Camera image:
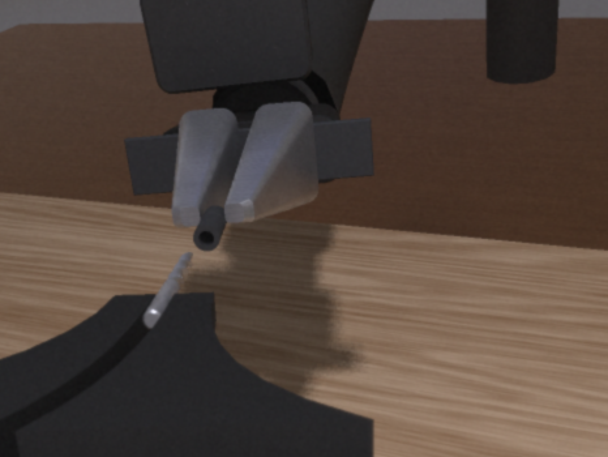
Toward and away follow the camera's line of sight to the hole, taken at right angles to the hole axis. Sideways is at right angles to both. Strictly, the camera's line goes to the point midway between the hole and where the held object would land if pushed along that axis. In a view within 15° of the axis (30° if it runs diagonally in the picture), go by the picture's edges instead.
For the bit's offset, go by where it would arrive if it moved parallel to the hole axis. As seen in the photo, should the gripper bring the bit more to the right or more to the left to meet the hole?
It should bring it more to the right.
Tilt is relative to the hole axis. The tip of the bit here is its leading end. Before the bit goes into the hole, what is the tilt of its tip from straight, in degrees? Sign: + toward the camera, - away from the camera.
-4°
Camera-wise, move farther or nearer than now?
Nearer
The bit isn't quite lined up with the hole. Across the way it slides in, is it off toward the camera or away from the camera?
away
